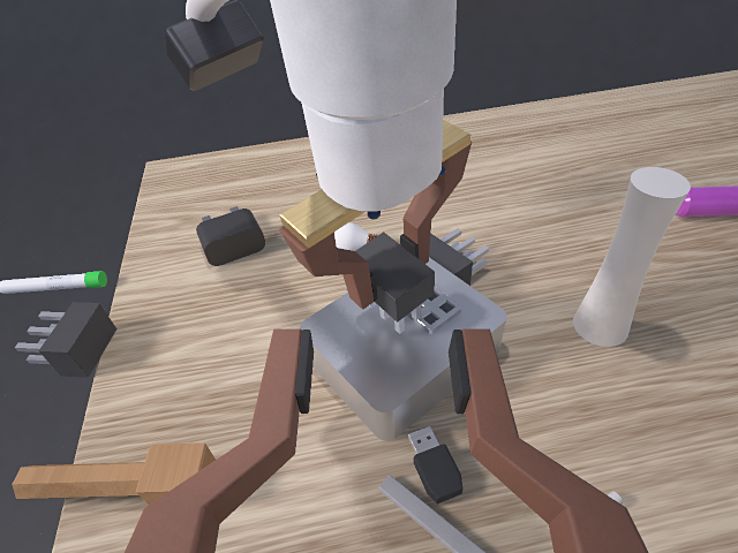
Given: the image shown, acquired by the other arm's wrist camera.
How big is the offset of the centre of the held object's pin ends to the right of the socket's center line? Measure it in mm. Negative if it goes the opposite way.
-16.5
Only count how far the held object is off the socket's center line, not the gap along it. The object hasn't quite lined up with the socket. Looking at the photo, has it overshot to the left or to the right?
It has overshot to the left.
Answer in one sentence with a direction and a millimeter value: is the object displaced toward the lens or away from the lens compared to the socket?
It is displaced 8.6 mm toward the lens.
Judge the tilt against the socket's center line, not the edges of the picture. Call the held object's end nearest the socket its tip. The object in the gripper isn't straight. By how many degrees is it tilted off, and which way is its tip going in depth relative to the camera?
6°, tip away from the camera
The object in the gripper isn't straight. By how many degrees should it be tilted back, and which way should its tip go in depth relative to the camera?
6°, tip toward the camera
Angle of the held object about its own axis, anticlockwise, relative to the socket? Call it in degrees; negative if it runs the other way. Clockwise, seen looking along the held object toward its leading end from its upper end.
0
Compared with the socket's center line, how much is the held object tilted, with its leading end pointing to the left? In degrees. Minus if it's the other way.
-1
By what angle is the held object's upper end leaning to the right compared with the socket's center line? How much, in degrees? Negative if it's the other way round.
-1
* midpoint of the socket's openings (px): [423, 300]
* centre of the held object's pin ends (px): [393, 310]
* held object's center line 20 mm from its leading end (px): [391, 287]
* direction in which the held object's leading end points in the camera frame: [0.09, 0.63, 0.77]
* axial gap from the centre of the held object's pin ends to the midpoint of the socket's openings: 1.6 mm
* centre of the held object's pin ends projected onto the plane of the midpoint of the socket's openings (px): [393, 312]
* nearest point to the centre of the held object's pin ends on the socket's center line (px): [423, 298]
